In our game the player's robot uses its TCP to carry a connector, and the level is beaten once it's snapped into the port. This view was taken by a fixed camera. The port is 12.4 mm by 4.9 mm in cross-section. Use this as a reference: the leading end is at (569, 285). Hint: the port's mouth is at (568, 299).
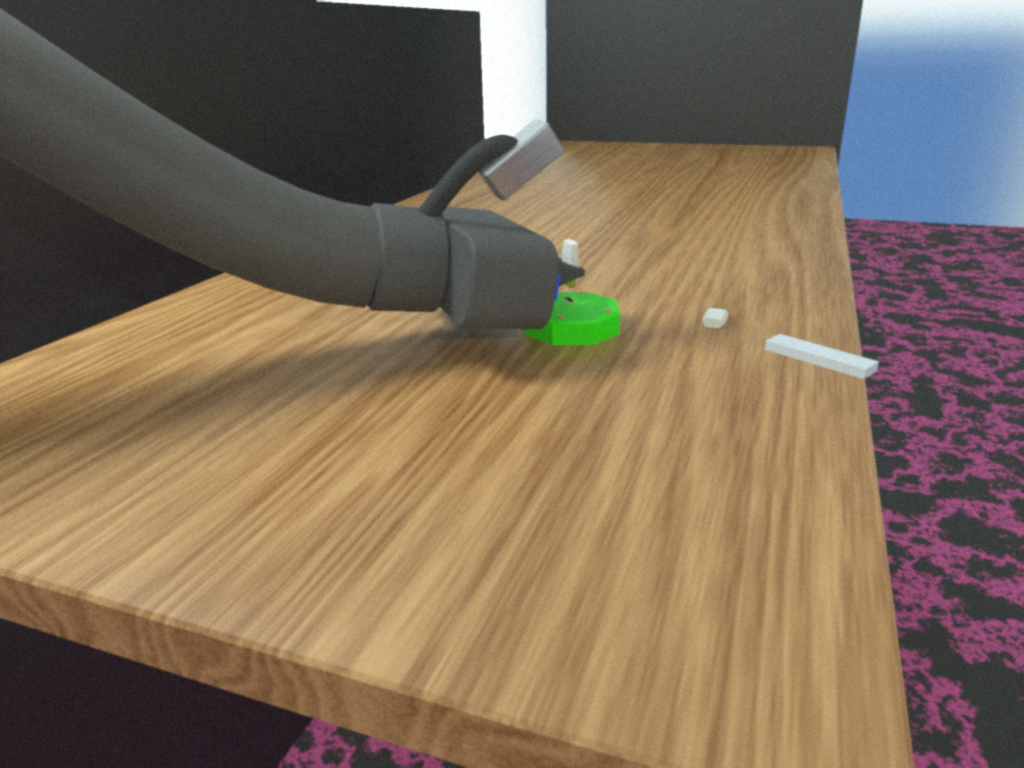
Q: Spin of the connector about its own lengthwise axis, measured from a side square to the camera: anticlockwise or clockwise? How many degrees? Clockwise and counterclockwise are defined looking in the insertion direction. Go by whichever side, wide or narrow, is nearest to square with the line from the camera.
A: Unclear from this view: probably between 5 degrees anticlockwise and 35 degrees anticlockwise. A closer look or another angle would help.

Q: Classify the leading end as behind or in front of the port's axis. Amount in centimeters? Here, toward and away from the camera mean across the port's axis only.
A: Can't tell exactly from this view: probably between 0.60 cm in front and 0.50 cm behind. A closer look or another angle would help.

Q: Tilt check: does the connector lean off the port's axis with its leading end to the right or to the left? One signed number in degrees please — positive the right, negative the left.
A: -1

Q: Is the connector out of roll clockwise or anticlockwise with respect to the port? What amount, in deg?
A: Can't tell exactly from this view: probably between 13 degrees clockwise and 17 degrees anticlockwise. I'd look again from closer, or from another side.
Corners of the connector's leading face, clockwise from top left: (563, 283), (568, 282), (575, 287), (569, 288)
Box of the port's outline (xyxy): [562, 296, 575, 302]
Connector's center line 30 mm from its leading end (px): (570, 246)
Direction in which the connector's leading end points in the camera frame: [0.00, 0.89, 0.46]
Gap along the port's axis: 1.02 cm
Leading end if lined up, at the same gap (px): (569, 286)
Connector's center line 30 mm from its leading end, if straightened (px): (569, 246)
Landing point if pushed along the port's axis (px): (569, 298)
